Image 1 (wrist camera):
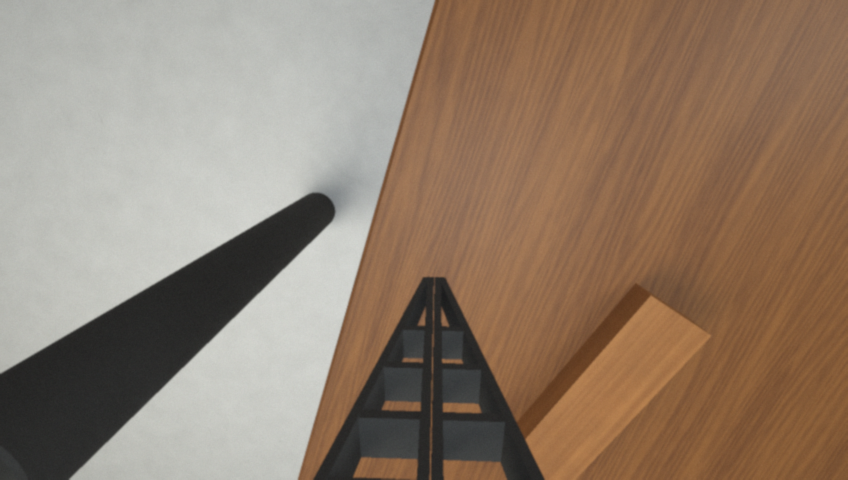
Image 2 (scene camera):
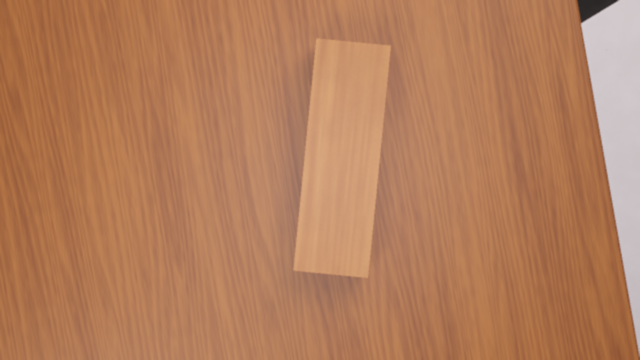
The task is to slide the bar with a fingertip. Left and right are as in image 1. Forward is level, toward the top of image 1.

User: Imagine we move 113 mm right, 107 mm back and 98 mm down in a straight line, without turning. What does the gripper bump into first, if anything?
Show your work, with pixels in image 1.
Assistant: Path of the gripper's tip: [434, 287] to [629, 396]
Height above the table: 102 mm to 4 mm
After 158 mm, a finger hits the bar at [616, 393].
Answer: The bar
